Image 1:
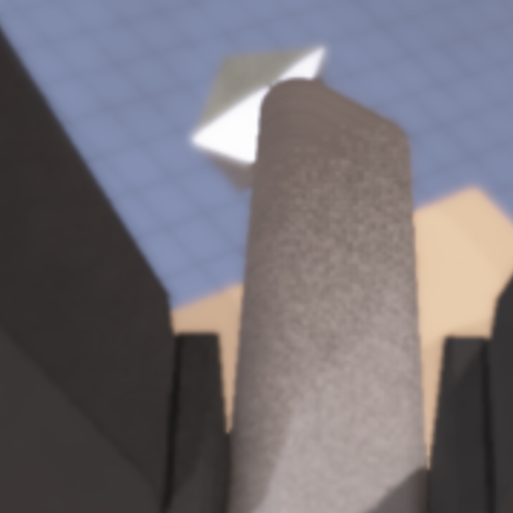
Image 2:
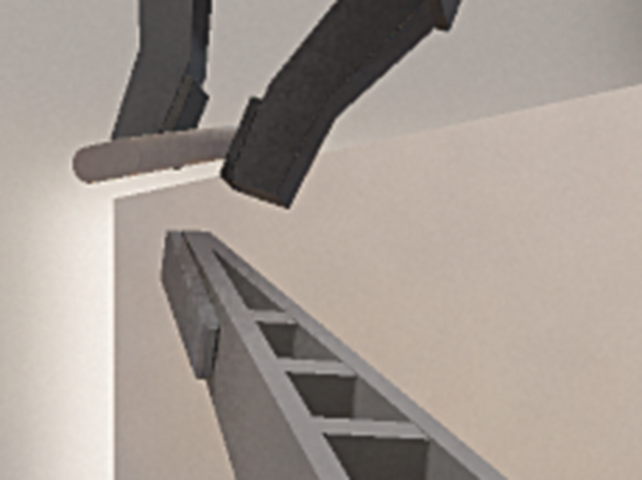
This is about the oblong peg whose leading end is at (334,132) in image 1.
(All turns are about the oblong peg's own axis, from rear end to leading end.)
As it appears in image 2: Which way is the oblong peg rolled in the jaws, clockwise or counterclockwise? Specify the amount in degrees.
counterclockwise, 30 deg
